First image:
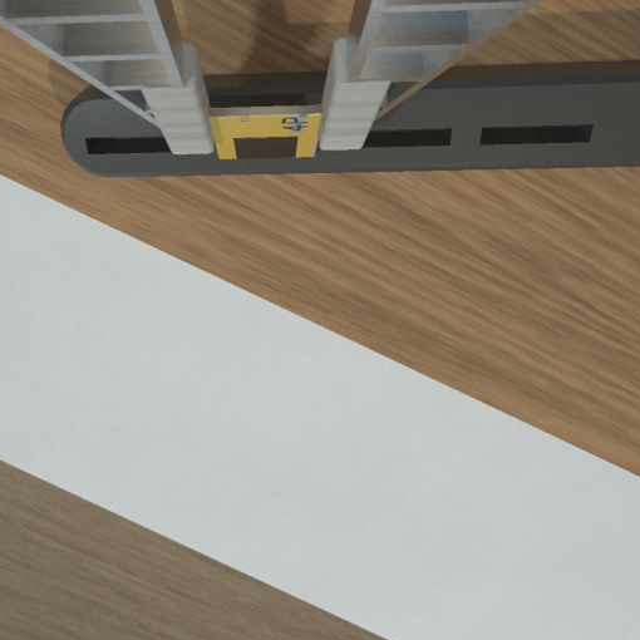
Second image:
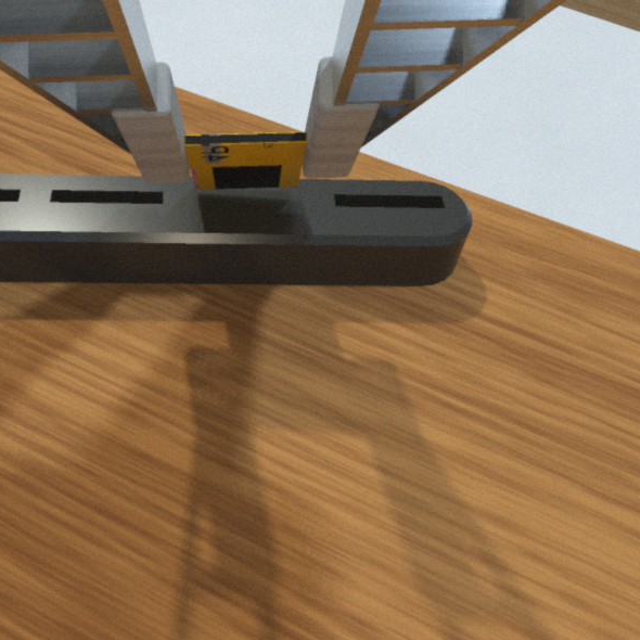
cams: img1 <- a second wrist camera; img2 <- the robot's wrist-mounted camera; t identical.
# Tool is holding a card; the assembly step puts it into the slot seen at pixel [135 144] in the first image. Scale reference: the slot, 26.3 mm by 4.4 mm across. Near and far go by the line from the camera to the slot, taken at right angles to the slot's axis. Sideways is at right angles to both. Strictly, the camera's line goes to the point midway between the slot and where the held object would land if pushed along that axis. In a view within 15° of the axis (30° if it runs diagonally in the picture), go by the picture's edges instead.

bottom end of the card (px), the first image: [266, 154]
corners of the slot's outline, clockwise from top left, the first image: [84, 137], [184, 135], [186, 152], [87, 154]
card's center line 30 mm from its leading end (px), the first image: [265, 114]
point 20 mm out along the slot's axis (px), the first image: [116, 172]
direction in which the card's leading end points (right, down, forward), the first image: [0.03, 0.02, 1.00]
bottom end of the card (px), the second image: [246, 184]
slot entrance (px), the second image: [389, 201]
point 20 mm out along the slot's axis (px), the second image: [408, 130]
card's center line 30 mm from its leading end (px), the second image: [245, 141]
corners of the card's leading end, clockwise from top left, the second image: [195, 181], [297, 178], [297, 187], [195, 190]
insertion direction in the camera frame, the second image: [-0.04, 0.58, 0.81]
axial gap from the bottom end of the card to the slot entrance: 2.4 mm
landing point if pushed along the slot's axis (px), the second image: [245, 192]
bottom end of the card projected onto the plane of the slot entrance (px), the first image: [267, 151]

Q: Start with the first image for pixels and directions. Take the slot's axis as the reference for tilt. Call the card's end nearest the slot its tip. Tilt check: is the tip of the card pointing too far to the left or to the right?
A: right

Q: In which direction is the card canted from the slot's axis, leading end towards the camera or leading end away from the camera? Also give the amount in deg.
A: away, 33 deg

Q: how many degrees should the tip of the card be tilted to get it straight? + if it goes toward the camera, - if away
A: +33°

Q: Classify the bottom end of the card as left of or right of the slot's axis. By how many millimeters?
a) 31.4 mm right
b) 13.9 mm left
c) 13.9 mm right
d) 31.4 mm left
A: a

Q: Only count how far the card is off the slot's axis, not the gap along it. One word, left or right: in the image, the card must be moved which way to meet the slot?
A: left
